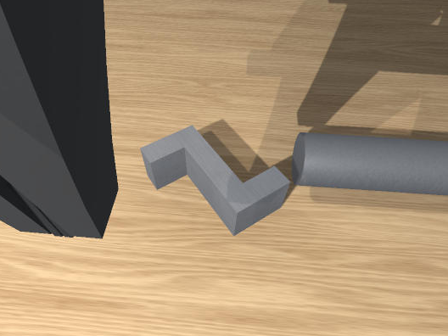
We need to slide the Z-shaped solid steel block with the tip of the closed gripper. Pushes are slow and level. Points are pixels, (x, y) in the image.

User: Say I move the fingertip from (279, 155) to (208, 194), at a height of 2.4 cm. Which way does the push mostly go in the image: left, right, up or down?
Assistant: left

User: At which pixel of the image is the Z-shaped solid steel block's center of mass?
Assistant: (212, 178)

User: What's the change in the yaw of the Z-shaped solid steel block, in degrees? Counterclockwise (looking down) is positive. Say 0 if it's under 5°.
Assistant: -34
